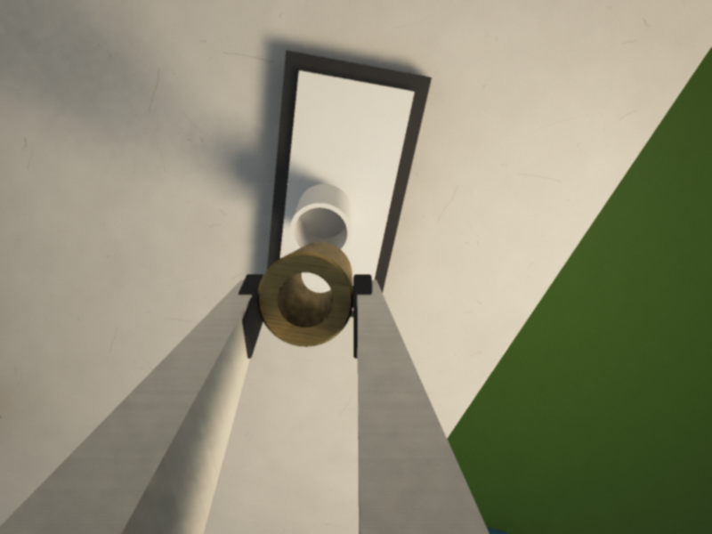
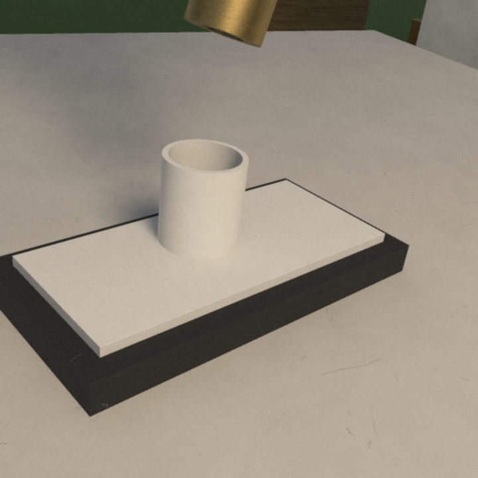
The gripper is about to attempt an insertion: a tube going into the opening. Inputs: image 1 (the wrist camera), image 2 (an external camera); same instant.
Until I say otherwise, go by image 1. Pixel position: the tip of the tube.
(320, 274)
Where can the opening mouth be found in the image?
(320, 233)
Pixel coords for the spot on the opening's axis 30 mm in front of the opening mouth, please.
(316, 257)
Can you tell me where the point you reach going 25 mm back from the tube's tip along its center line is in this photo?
(315, 282)
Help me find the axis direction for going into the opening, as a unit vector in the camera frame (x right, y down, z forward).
[0.00, -0.45, 0.90]
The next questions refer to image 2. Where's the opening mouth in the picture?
(205, 155)
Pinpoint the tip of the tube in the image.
(222, 33)
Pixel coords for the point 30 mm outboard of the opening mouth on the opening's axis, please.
(212, 75)
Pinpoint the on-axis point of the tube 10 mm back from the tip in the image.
(232, 3)
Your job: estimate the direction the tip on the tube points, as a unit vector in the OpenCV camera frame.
[-0.33, 0.92, 0.22]
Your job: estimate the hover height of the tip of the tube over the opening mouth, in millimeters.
45.4
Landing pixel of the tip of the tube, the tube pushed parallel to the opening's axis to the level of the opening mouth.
(210, 158)
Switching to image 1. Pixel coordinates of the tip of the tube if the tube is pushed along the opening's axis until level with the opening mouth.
(326, 233)
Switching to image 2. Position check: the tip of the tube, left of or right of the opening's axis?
Right
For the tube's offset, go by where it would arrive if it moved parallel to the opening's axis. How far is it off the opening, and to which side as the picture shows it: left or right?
1.9 mm to the right
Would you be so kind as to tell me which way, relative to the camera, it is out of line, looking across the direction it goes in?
Toward the camera
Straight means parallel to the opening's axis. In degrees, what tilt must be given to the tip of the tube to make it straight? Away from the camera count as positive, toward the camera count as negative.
+16°
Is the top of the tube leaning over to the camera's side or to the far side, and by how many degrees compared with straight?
To the far side, 16 degrees.
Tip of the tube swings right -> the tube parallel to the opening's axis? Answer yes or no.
Yes
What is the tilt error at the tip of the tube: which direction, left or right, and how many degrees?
Left, 14°
